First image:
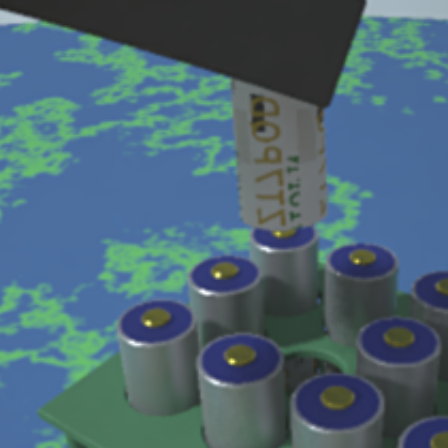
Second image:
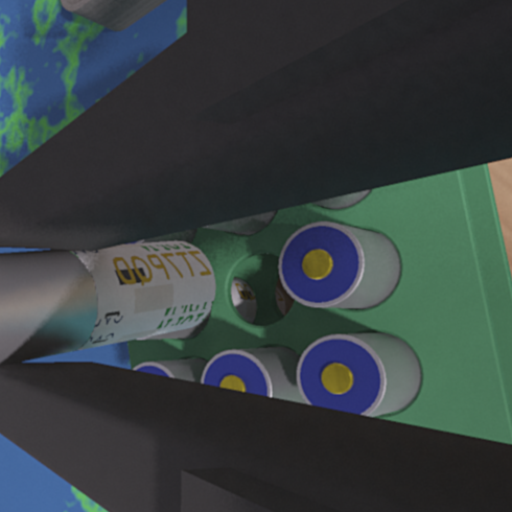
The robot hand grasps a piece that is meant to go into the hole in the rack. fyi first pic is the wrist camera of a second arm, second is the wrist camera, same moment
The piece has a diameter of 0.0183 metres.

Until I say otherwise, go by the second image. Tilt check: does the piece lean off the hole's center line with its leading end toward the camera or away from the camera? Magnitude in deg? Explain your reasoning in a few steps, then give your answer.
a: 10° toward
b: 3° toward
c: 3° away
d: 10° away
Leading end at [178, 285]
30 mm back along its center line: [75, 298]
If it were straight, that would be at [81, 279]
The difference has a component of 5.8 px away from the camera
At about 4.15 px/mm, that's 5.8 / 4.15 = 1.4 mm
Its back end leans asin(1.4 / 30) = 3° that way, so its leading end points toward the camera
Final answer: b
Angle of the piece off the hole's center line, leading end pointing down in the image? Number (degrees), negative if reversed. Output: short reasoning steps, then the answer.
Leading end at [178, 285]
30 mm back along its center line: [75, 298]
If it were straight, that would be at [81, 279]
The difference has a component of 20.0 px down in the image
At about 5.6 px/mm, that's 20.0 / 5.6 = 3.6 mm
Its back end leans asin(3.6 / 30) = 7° that way, so its leading end points up in the image
Final answer: -7
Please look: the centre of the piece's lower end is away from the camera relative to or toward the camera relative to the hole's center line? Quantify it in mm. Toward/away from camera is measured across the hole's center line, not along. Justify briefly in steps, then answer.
The second image: leading end at [178, 285], hole at [259, 289]
The first image: leading end at [284, 215], hole at [307, 372]
Let g be the gap along the axis, d the offset away from the second image's camera, and s the offset downward in the second image
s ≈ 0.1 mm
In the second image it looks 15.8 mm out along the axis: 0.47 g + 0.88 d = 15.8
In the first image it looks 32.8 mm out along the axis: 0.78 g + 0.4 d + 0.47 s = 32.8
Solving: g = 45.1 mm, d = -6.2 mm
Final answer: 6.2 mm toward
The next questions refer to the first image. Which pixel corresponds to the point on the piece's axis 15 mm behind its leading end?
[280, 146]
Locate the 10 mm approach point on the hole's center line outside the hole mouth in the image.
[306, 339]
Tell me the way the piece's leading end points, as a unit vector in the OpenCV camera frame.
[0.02, 0.88, 0.47]
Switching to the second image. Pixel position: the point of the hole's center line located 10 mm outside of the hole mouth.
[239, 288]
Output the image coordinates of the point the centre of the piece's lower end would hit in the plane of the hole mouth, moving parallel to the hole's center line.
[281, 291]
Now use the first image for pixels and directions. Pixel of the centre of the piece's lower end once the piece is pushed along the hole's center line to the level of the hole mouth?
[288, 382]
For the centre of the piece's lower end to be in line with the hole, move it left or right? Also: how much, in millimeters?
4.6 mm right
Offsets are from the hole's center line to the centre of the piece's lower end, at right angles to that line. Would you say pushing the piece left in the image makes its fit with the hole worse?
Yes
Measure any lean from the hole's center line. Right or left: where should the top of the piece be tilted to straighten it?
right
